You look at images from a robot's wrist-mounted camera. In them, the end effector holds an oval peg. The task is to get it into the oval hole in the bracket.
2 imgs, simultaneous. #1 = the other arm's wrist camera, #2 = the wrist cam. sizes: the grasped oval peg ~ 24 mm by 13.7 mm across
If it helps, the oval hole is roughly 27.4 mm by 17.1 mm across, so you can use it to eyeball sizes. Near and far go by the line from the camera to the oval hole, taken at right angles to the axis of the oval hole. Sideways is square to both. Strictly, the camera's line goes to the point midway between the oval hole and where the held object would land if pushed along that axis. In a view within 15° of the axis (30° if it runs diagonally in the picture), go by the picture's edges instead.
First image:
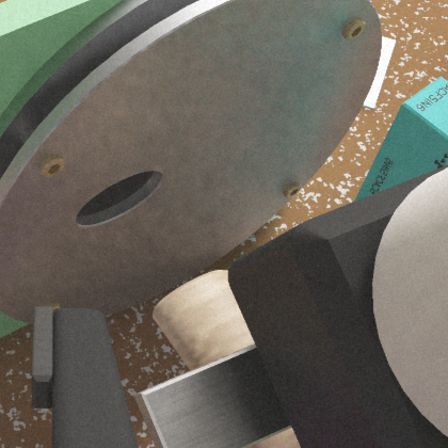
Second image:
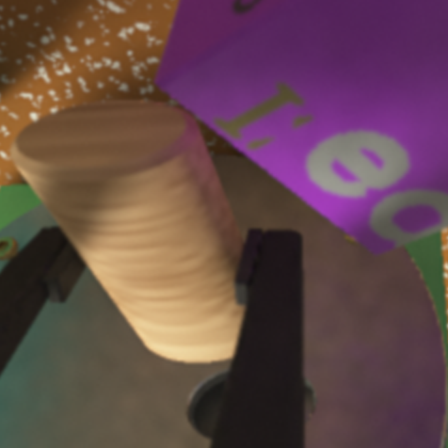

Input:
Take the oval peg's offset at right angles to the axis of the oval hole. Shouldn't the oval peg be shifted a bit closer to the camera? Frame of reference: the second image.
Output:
Yes
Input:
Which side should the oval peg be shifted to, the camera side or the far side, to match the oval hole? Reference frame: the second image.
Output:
The camera side, 1 mm.
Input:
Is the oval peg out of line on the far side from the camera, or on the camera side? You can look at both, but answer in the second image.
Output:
On the far side from the camera, 1 mm.
